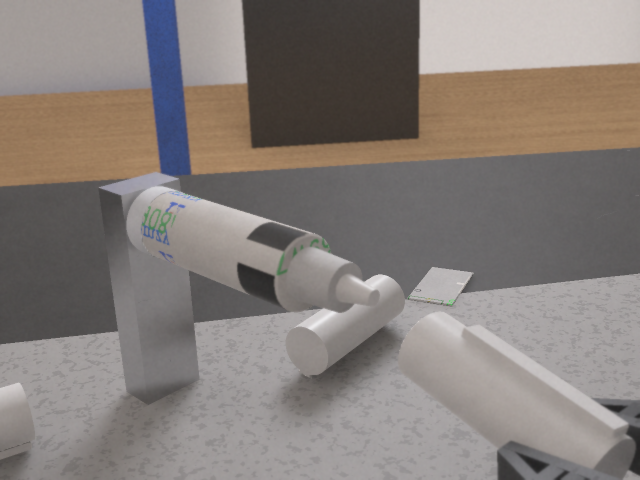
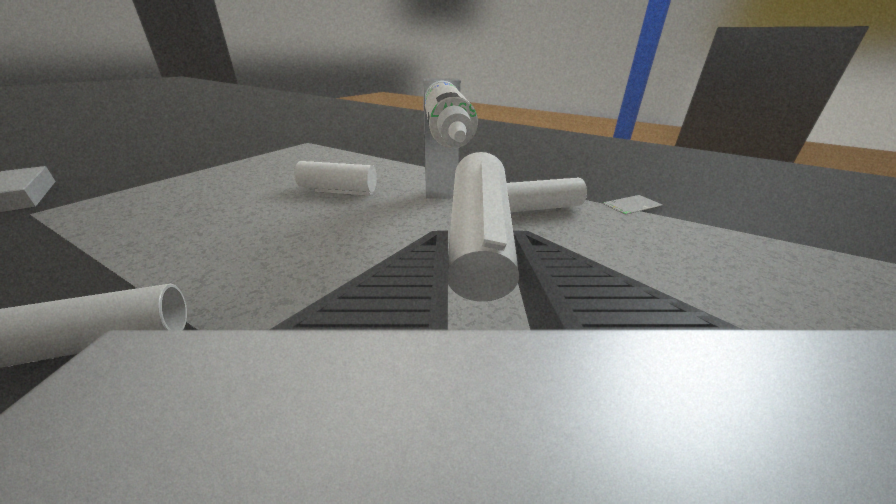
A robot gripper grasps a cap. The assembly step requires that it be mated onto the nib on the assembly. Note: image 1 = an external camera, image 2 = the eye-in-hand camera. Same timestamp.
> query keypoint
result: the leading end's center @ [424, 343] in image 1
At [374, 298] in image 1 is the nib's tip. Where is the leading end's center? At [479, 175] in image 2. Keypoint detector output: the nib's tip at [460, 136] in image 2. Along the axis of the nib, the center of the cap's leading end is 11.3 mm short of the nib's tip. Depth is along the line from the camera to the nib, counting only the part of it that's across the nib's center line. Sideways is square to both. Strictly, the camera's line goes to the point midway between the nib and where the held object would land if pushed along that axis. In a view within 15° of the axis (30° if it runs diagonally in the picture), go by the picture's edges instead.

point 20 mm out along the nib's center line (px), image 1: [437, 320]
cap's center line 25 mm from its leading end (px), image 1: [498, 397]
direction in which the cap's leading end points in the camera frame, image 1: [-0.61, -0.42, 0.67]
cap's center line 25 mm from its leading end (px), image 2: [480, 212]
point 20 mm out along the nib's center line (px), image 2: [466, 149]
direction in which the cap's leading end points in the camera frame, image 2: [0.06, -0.66, 0.75]
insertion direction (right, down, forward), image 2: [-0.09, -0.52, 0.85]
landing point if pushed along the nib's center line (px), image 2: [475, 166]
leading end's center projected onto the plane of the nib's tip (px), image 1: [390, 330]

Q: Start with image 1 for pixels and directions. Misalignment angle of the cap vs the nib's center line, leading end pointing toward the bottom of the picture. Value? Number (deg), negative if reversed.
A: -13

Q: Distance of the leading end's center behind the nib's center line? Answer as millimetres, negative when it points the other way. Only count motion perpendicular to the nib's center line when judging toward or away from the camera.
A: 12

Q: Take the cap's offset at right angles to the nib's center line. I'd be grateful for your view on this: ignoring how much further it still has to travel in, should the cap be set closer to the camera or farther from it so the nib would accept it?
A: closer

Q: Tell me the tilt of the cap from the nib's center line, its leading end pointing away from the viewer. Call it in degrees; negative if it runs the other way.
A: 1

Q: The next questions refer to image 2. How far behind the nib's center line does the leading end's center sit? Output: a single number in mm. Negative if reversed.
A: 14

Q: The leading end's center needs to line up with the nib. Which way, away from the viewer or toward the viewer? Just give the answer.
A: toward
